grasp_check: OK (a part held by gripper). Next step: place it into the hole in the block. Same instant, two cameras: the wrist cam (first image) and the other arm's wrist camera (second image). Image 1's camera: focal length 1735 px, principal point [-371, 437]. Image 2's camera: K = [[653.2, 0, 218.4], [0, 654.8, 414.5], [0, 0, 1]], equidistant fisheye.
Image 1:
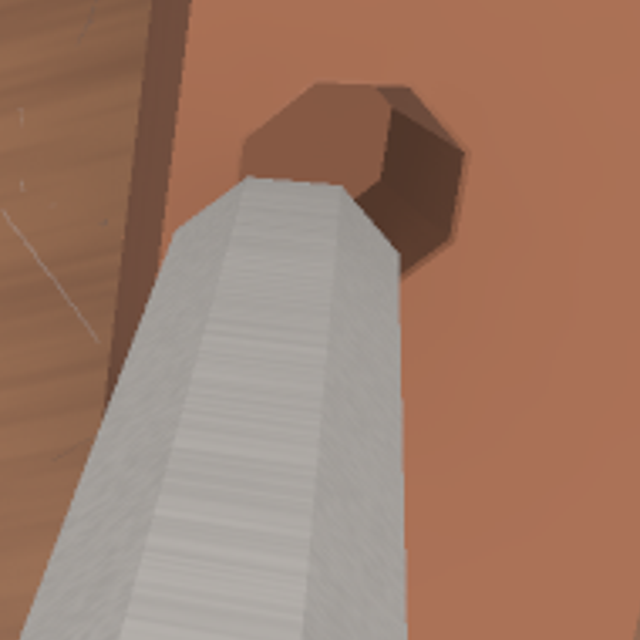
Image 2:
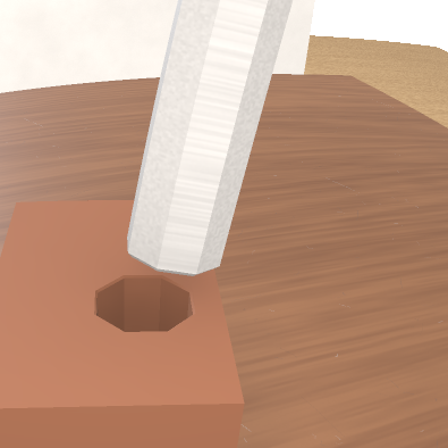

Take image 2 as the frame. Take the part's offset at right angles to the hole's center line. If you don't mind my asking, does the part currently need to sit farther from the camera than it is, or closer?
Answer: closer
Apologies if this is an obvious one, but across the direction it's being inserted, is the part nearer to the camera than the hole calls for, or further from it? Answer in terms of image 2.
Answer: further
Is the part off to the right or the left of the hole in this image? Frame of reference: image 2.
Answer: The right
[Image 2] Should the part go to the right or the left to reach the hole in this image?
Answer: The left
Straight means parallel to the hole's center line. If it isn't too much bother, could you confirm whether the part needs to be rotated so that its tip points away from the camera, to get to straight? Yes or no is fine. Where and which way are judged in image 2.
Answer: Yes
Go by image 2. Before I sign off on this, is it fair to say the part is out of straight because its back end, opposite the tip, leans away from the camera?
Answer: Yes
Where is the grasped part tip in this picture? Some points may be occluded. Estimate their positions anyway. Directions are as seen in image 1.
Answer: [278, 279]
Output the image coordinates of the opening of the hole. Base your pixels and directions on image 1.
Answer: [347, 190]
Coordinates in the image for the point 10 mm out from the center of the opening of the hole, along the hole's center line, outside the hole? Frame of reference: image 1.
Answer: [362, 205]
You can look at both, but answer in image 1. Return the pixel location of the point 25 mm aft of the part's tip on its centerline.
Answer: [265, 356]
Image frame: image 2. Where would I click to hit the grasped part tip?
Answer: [171, 255]
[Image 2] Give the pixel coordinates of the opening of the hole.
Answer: [144, 301]
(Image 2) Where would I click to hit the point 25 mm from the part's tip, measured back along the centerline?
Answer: [193, 160]
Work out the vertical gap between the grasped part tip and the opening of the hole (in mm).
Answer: 7.7
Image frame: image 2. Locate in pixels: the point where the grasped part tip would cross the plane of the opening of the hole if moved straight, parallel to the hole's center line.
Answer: [170, 281]
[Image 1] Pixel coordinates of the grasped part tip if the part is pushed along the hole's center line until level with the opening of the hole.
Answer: [269, 265]
